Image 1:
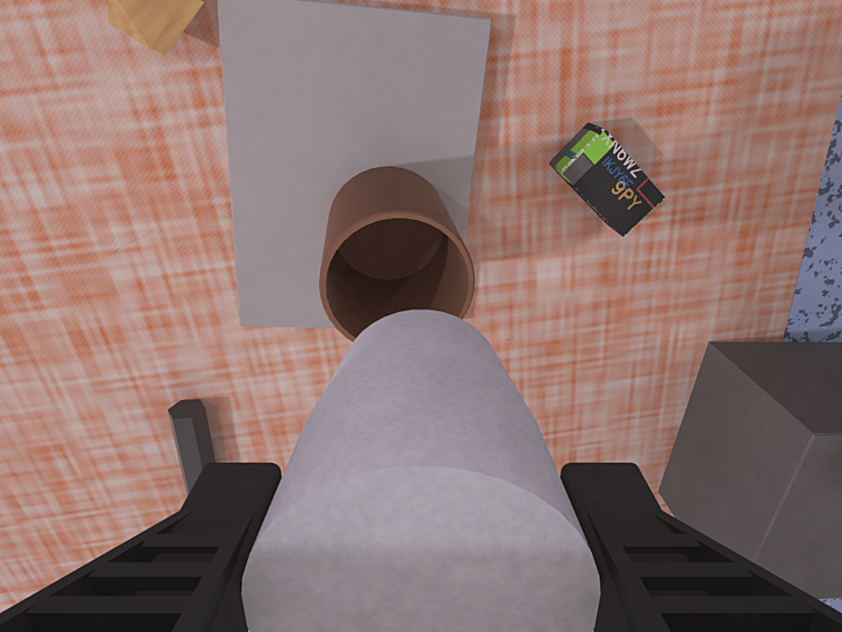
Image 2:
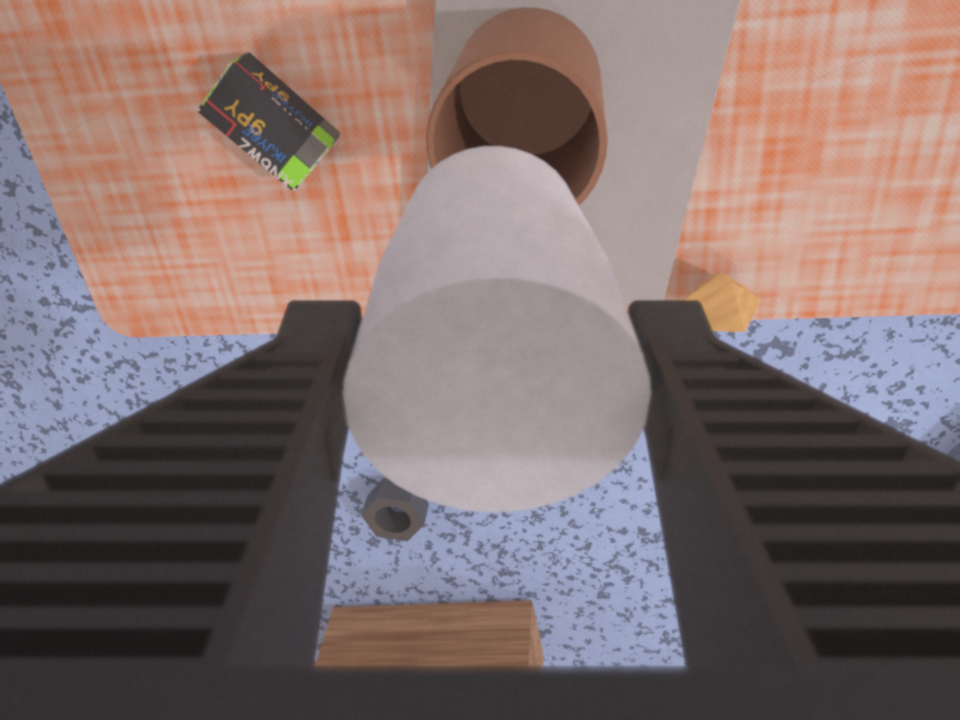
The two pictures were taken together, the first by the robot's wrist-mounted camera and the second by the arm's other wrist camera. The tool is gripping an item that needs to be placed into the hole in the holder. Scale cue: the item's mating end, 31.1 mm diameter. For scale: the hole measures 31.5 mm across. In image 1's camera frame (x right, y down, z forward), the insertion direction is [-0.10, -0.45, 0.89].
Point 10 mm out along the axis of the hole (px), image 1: (401, 307)
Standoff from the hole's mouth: 38 mm

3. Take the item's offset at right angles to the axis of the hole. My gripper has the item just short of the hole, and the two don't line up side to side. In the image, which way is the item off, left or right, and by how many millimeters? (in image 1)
Right, 1 mm

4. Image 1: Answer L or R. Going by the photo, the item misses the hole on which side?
R
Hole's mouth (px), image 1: (398, 287)
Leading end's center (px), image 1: (421, 383)
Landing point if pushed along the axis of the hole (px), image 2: (509, 146)
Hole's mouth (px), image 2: (515, 146)

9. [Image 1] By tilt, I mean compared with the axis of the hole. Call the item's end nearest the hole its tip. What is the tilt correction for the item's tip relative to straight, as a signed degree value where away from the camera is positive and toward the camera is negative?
-4°

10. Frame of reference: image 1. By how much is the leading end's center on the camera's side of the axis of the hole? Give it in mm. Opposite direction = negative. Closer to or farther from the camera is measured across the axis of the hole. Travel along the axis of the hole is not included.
0
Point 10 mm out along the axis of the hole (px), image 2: (512, 165)
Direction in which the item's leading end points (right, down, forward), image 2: [0.00, -0.62, 0.79]
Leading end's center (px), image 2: (491, 228)
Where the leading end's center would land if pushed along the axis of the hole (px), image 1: (403, 287)

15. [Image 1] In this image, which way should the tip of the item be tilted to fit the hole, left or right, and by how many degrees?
Left, 5 degrees

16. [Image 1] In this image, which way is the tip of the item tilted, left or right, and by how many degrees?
Right, 5 degrees
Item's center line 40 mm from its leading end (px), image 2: (496, 403)
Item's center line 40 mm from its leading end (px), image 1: (421, 601)

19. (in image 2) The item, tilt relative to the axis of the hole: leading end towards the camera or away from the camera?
Towards

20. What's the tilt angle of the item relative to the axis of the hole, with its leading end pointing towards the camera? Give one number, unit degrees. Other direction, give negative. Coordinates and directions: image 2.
+3
